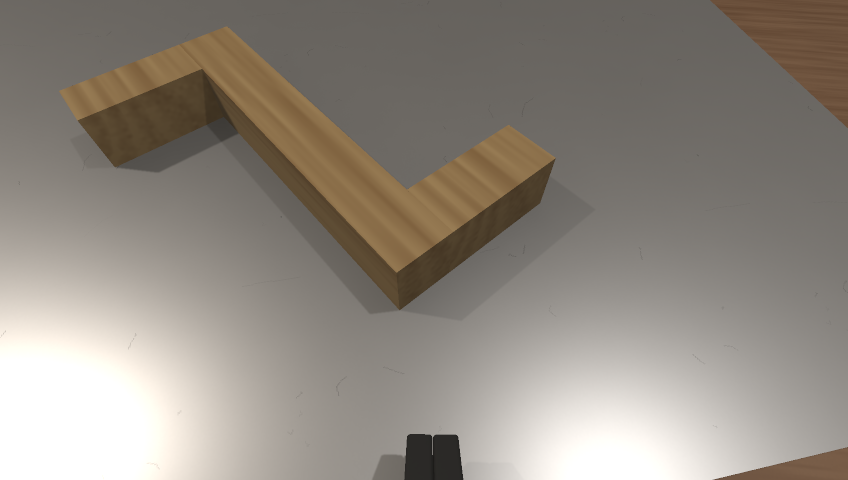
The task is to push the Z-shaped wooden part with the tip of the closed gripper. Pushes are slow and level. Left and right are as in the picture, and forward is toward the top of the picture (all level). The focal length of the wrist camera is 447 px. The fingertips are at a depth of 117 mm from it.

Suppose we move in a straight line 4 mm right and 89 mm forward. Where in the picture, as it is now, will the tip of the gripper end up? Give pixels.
(439, 209)

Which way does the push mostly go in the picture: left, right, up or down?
up

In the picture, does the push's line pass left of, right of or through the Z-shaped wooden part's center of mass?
Right of it

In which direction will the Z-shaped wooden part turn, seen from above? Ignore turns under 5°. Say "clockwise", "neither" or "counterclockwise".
counterclockwise

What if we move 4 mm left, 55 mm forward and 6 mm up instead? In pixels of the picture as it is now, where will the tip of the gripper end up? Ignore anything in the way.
(419, 279)

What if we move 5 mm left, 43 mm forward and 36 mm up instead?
(412, 263)

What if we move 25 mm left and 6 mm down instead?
(341, 476)

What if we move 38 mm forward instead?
(430, 335)
